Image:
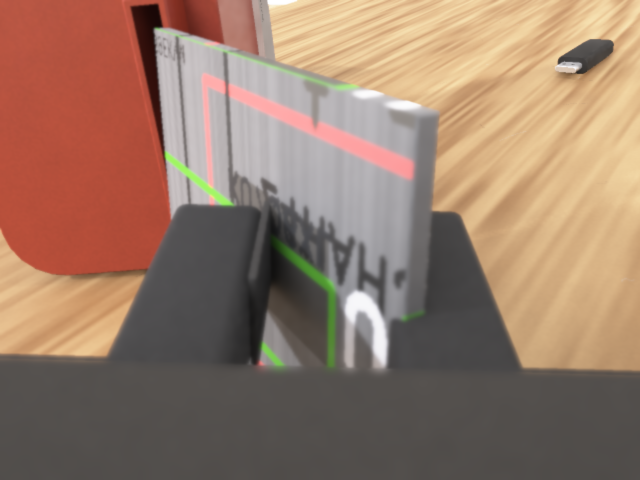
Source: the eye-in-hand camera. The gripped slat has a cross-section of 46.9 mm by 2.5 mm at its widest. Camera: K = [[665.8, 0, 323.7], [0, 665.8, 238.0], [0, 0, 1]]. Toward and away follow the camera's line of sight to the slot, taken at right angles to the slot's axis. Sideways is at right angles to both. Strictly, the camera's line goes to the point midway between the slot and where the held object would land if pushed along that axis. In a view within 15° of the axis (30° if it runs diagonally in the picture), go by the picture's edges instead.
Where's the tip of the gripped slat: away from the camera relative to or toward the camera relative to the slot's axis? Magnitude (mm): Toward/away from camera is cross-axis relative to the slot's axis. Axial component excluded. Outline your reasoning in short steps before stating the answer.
Tip at (172, 161), slot at (173, 144)
Gap along the axis ≈ 2.5 mm
Pushed straight in, it lands at (175, 157)
Its miss has a component of 10.1 px away from the camera
Scale that way ≈ 4.94 px/mm
Offset = 10.1 / 4.94 = 2.0 mm
Answer: away, 2.0 mm
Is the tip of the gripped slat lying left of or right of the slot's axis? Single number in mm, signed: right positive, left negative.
+1.5
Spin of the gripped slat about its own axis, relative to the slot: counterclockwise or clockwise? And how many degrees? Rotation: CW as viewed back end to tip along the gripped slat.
clockwise, 7°
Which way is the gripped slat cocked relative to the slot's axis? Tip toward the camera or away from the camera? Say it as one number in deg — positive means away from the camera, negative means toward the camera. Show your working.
Tip at (172, 161)
50 mm back along its center line: (301, 266)
If it were straight, that would be at (83, 318)
The difference has a component of 117.1 px toward the camera
At about 7.12 px/mm, that's 117.1 / 7.12 = 16.4 mm
Its back end leans asin(16.4 / 50) = 19° that way, so its tip points away from the camera
Answer: +19
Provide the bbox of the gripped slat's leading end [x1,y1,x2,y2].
[153, 27, 188, 278]
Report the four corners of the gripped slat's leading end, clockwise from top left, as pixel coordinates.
(153, 28), (168, 27), (188, 275), (176, 278)
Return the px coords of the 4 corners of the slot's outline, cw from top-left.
(130, 6), (158, 3), (209, 259), (185, 261)
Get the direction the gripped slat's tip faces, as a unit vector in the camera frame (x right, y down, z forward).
[-0.50, -0.35, 0.79]
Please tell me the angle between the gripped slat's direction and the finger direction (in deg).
30°
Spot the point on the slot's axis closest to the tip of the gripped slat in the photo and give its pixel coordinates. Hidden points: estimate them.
(170, 148)
